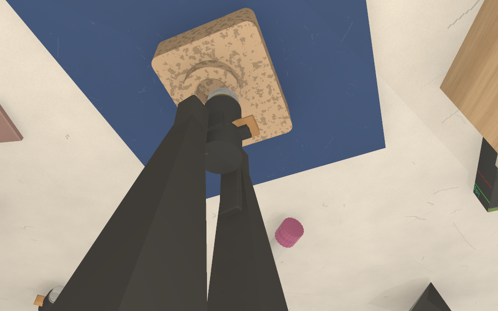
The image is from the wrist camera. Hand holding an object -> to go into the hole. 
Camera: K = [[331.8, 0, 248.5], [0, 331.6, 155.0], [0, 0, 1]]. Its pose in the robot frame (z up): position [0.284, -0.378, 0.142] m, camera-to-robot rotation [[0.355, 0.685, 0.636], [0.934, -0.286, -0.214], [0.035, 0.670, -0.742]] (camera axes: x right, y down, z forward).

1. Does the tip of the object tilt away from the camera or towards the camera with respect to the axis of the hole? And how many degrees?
0°

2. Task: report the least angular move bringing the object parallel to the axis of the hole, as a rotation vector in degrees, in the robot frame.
[0, 0, 0]

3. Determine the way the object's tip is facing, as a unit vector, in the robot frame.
[0.01, 0.00, -1.00]
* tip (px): (223, 100)
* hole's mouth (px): (211, 93)
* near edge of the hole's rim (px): (212, 79)
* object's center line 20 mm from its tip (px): (221, 130)
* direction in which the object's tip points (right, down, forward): [-0.03, -0.66, 0.75]
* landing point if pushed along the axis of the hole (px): (223, 95)
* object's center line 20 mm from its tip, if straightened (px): (221, 131)
